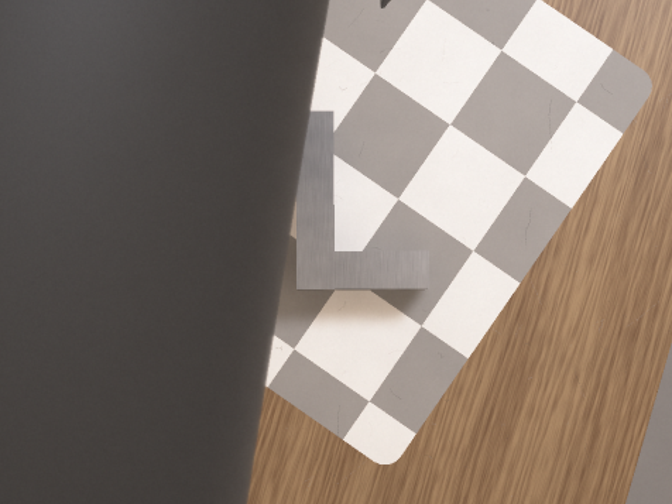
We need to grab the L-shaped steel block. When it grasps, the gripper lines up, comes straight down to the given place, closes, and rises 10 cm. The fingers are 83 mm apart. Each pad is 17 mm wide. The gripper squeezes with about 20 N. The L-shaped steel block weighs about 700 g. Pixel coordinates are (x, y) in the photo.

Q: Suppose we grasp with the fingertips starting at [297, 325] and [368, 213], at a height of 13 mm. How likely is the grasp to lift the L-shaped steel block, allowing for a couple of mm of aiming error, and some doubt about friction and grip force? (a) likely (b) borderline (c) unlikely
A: b
